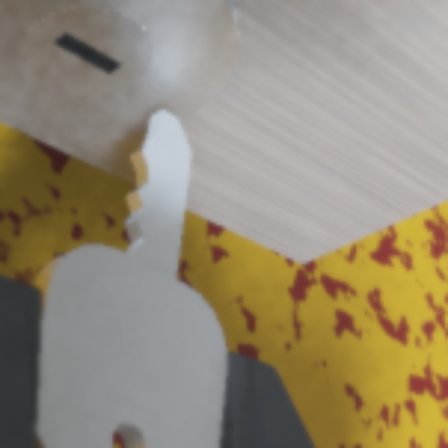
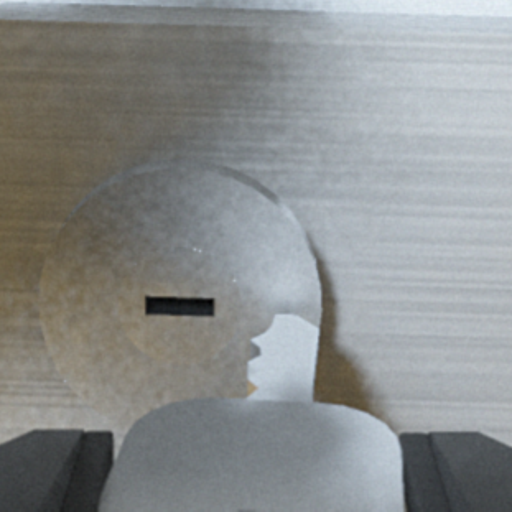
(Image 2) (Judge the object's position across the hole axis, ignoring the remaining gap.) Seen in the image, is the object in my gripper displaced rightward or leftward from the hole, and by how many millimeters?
Rightward, 11.4 mm
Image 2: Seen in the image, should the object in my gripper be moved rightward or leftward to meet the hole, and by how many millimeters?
Leftward, 11.4 mm
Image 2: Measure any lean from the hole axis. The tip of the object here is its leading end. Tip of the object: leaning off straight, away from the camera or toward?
Toward
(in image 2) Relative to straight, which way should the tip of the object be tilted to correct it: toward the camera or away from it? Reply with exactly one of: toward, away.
away
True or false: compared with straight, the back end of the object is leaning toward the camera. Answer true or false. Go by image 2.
false
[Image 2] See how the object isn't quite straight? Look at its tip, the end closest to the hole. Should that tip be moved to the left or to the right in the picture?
Left
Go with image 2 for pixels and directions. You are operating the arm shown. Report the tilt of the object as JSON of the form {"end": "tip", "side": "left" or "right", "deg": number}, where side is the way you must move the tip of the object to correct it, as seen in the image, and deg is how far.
{"end": "tip", "side": "left", "deg": 6}
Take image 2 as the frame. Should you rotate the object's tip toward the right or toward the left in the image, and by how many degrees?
Toward the left, 6°
